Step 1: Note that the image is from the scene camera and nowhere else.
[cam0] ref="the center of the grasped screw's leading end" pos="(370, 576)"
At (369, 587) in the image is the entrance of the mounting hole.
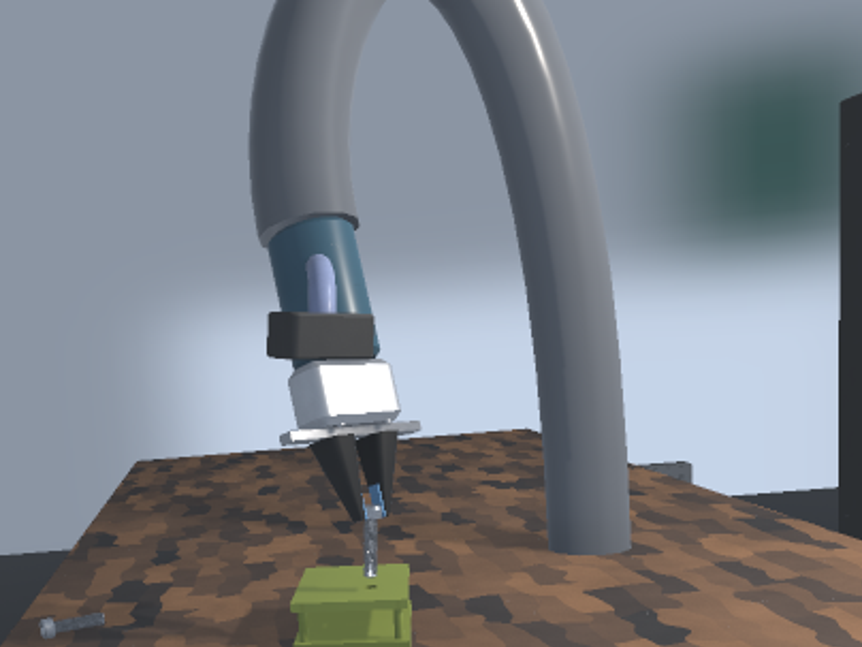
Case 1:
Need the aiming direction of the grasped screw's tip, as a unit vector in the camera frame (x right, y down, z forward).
[0.02, 0.99, 0.16]
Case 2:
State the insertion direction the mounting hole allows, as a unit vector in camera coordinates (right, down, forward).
[0.08, 0.98, 0.16]
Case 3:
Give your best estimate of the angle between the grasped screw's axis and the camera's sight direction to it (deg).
78°
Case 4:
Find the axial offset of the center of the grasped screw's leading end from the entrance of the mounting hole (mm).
8.2 mm
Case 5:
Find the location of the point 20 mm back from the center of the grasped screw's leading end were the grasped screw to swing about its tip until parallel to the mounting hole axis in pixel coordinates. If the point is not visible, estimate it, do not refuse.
(368, 541)
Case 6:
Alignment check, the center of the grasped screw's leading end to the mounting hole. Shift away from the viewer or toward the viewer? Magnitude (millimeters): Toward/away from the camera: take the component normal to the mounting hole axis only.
Hard to tell from this view: somewhere between 0.0 mm and 22.0 mm away. I'd look again from closer, or from another side.
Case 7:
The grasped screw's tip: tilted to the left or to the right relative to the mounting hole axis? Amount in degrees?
Left, 4°
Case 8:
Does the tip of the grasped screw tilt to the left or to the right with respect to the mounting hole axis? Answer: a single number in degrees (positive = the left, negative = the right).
4
